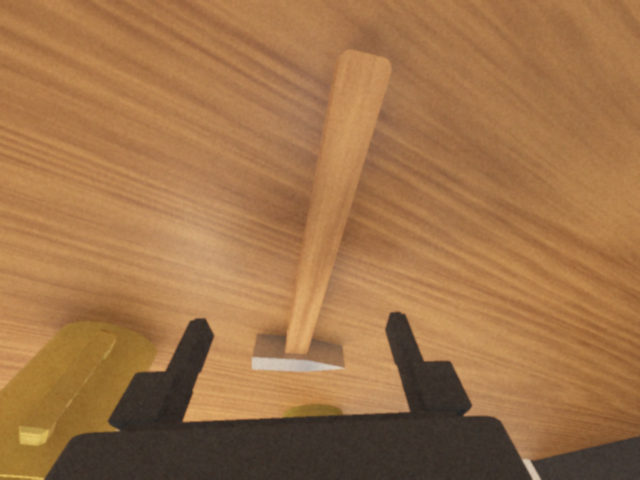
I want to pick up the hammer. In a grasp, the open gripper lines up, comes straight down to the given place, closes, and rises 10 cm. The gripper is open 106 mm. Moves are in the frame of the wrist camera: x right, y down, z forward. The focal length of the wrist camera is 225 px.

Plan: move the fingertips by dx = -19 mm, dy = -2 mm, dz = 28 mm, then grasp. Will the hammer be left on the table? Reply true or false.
false

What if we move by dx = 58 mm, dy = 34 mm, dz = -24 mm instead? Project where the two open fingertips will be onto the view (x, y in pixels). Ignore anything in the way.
(304, 413) and (514, 404)

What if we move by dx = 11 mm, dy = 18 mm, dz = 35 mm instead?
(248, 333) and (387, 328)
